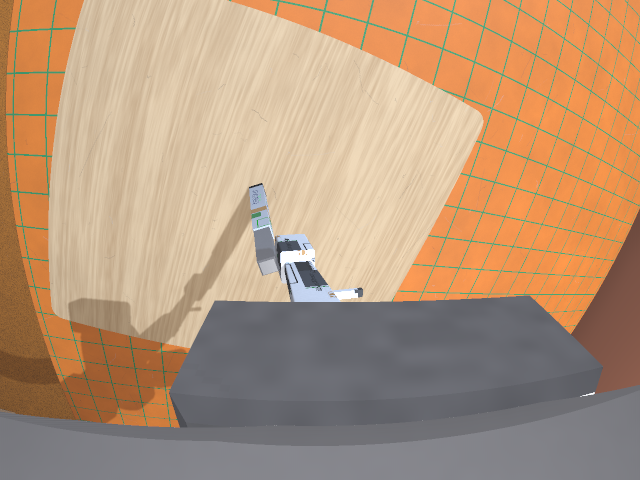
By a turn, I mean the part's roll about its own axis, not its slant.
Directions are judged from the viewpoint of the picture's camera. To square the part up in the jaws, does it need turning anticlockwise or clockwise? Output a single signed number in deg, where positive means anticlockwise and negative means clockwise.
0
